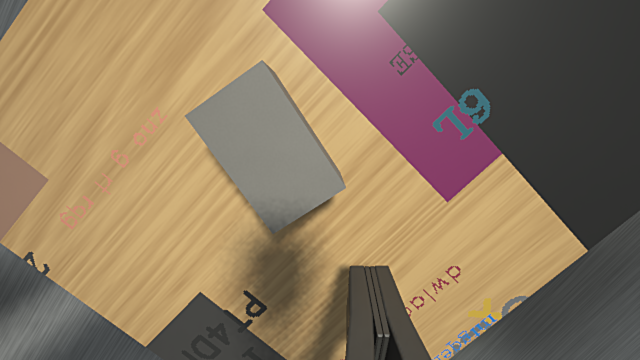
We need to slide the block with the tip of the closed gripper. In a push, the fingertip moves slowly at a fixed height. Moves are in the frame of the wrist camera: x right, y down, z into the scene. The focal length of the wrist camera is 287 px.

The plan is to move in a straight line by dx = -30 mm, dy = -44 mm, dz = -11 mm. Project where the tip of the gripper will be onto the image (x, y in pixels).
[288, 174]

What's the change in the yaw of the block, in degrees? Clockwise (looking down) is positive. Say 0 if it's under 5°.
0

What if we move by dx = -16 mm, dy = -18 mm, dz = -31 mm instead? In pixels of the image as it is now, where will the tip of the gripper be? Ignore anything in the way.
[327, 263]

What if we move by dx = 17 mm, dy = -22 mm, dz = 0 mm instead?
[409, 230]

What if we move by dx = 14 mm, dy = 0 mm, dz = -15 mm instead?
[414, 303]
